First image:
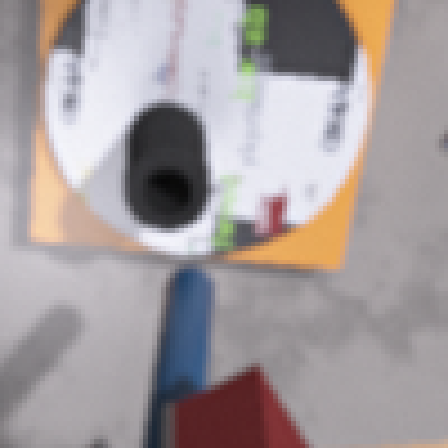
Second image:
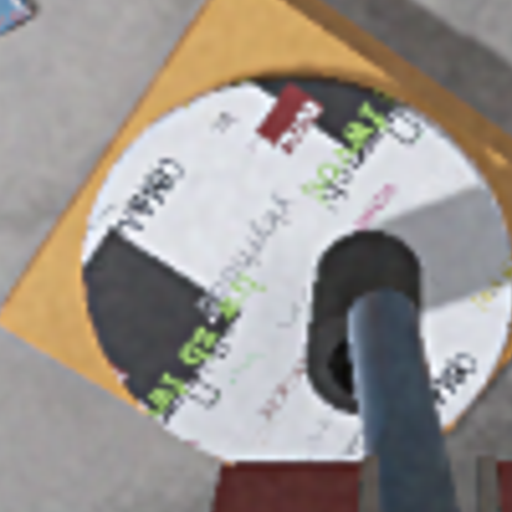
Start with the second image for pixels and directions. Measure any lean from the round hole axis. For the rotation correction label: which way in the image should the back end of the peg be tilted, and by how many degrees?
Left, 5.4°
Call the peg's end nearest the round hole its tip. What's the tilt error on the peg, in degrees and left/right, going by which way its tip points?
5.4° left
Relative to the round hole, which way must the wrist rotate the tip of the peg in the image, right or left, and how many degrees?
Right, 5.4 degrees
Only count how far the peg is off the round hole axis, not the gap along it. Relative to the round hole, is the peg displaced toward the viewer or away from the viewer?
Toward the viewer
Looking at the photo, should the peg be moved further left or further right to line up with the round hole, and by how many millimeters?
Further left, 2 mm
